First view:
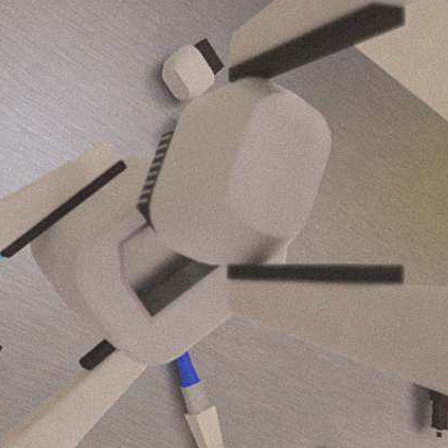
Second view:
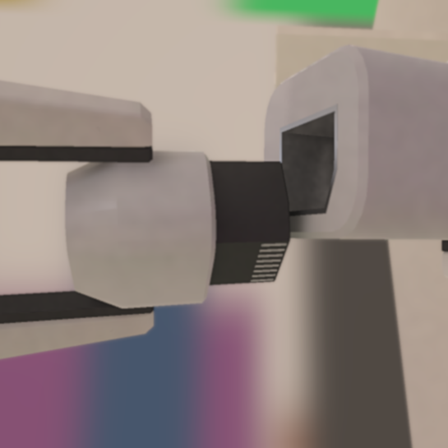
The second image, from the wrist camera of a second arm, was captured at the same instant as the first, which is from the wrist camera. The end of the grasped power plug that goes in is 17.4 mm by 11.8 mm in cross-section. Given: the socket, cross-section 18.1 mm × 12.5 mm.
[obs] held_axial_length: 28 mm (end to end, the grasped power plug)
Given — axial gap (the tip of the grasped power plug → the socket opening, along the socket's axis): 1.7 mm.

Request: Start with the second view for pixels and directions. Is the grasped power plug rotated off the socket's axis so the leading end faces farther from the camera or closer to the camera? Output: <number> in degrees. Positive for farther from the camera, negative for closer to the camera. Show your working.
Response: If it were straight, the grasped power plug would be seen about 68° from end-on
It's seen about 77° from end-on
Its rear end leans 77 - 68 = 9° farther from the camera, so its leading end points closer to the camera
Final answer: -9
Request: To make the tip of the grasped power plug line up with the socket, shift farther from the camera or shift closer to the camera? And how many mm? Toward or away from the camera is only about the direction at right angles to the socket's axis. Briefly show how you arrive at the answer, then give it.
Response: The second view: leading end at x=277, y=228, socket at x=305, y=166
The first view: leading end at x=180, y=185, socket at x=175, y=253
Let g be the gap along the axis, d the offset away from the second view's camera, and s the offset downward in the second view
s ≈ 9.3 mm
In the second view it looks 3.7 mm out along the axis: 0.91 g + 0.41 d - 0.02 s = 3.7
In the first view it looks -10.3 mm across the axis (down is positive): -0.76 d - 0.65 s = -10.3
Solving: g = 1.7 mm, d = 5.6 mm
Final answer: 5.6 mm closer
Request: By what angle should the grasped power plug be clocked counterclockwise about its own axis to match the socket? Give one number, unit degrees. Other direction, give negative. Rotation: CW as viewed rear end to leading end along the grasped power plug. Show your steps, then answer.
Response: Across its leading end, its midline runs from x=271, y=196 to x=283, y=262
Matched to the socket, that would run from x=276, y=189 to x=278, y=267
So it's rolled about 32° counterclockwise
Final answer: -32
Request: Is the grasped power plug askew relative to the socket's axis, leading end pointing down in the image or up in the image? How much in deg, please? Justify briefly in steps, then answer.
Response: Leading end at x=277, y=228
20 mm back along its center line: x=136, y=232
If it were straight, that would be at x=138, y=225
The difference has a component of 7.5 px down in the image
At about 7.27 px/mm, that's 7.5 / 7.27 = 1.0 mm
Its rear end leans asin(1.0 / 20) = 3° that way, so its leading end points up in the image
Final answer: 3 deg up
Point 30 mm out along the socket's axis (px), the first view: x=256, y=281
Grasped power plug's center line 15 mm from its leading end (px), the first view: x=228, y=176
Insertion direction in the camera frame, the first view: [-0.25, -0.11, 0.96]
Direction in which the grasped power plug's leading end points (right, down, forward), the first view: [-0.35, 0.01, 0.94]
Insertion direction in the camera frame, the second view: [0.88, 0.01, 0.48]
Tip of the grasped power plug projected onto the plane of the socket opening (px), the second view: x=287, y=228
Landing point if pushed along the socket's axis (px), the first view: x=176, y=185
